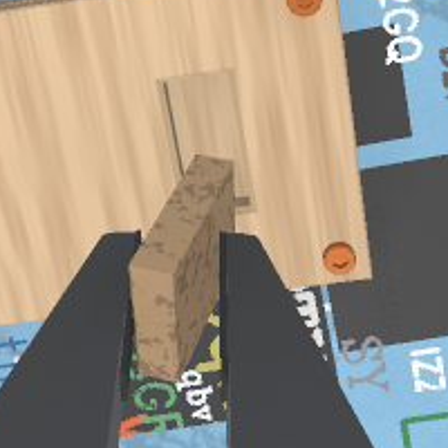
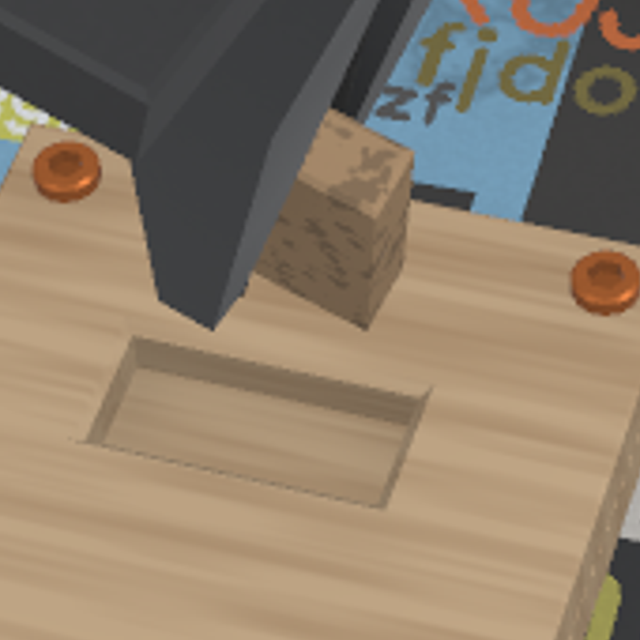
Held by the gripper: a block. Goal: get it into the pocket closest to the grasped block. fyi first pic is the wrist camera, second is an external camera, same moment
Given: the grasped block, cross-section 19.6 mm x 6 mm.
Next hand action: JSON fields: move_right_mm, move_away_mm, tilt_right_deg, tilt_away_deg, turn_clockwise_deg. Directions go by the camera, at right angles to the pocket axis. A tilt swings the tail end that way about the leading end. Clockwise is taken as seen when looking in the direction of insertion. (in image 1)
{"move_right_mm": -2.7, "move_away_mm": -2.2, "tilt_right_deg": 15, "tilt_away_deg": -16, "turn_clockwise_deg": -11}
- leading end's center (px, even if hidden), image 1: [217, 207]
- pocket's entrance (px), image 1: [207, 147]
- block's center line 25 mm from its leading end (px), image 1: [157, 321]
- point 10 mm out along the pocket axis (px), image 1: [204, 169]
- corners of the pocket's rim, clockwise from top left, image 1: [162, 83], [228, 74], [250, 207], [187, 216]
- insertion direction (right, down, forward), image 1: [0.03, -0.32, 0.95]
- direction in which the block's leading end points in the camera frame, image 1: [0.31, -0.52, 0.80]
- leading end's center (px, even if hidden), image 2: [274, 244]
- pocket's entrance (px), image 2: [251, 410]
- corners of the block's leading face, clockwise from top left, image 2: [185, 164], [393, 272], [363, 325], [155, 216]
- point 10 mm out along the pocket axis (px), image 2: [241, 333]
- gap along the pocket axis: 19.5 mm
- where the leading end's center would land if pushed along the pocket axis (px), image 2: [291, 399]
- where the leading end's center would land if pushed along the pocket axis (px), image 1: [221, 160]
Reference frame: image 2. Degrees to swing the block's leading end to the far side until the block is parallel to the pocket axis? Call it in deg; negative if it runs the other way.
-21
